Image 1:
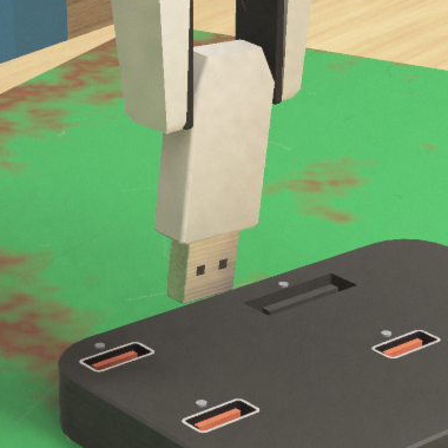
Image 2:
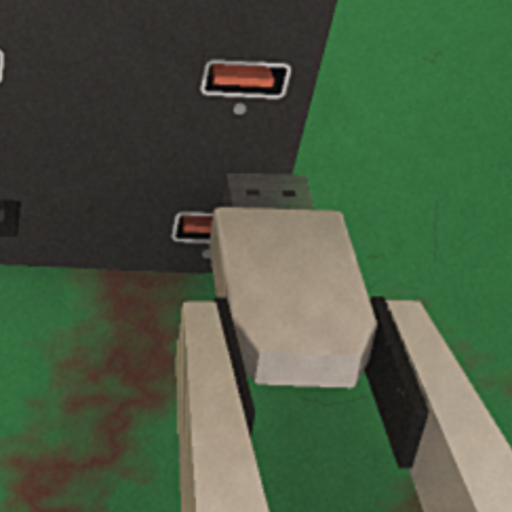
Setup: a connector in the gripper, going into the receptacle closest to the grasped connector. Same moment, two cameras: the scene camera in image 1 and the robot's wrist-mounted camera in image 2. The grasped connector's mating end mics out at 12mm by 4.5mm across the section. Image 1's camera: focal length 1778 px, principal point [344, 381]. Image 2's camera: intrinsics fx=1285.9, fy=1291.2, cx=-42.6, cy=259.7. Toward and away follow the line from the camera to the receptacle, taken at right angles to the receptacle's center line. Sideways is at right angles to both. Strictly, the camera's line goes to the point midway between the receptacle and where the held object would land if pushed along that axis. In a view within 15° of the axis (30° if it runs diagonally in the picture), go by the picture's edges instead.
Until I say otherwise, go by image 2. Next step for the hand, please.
Swing the connector's back end 2° right and 5° farther from the camera, pivoting on its tip. Turn it 4° clockwise, as seen from its back end. Shift the connector 2 mm right and 5 mm closer to the camera. Then slide it straight in.
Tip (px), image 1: [199, 292]
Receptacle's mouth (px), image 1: [221, 415]
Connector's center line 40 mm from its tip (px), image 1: [223, 69]
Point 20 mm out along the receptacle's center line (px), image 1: [222, 312]
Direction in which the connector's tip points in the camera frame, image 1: [-0.13, 0.89, 0.44]
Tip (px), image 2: [264, 186]
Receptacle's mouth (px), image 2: [245, 79]
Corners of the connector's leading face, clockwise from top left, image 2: [226, 172], [306, 174], [302, 199], [222, 197]
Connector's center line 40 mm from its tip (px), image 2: [303, 351]
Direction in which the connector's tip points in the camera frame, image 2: [0.07, -0.57, 0.82]
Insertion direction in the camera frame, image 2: [0.00, -0.62, 0.79]
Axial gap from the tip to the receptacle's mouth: 22 mm
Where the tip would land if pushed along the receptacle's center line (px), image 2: [240, 110]
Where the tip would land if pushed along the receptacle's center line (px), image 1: [199, 404]
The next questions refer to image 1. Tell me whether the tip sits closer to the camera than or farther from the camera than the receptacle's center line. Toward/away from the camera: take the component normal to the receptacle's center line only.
Farther
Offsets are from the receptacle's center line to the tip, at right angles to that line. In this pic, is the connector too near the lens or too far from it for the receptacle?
Too far
